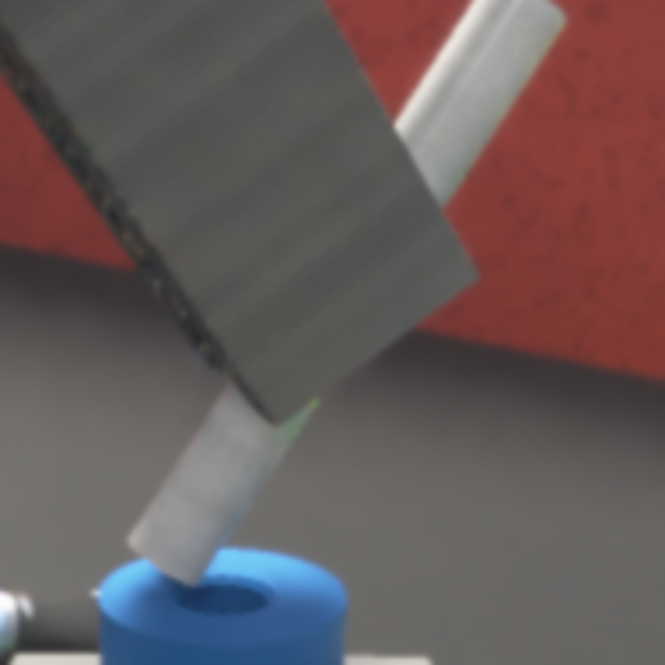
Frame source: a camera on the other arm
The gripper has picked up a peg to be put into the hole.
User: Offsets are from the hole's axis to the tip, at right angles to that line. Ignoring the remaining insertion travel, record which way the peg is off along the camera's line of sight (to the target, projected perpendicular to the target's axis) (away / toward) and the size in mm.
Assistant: Away, 1.7 mm
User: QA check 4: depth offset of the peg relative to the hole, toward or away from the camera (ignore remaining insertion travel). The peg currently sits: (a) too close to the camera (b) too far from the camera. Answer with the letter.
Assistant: b
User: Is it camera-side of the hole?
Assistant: No.
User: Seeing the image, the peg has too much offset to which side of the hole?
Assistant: The left
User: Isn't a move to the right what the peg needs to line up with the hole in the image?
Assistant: Yes
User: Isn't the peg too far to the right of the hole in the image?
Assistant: No
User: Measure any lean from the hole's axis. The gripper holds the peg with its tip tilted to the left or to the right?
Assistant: The tip is tilted to the left.
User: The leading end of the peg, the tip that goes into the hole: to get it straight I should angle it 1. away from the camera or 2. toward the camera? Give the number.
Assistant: 1
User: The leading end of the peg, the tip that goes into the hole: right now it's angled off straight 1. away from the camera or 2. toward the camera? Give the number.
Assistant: 2
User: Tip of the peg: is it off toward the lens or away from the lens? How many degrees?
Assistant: Toward the lens, 8°
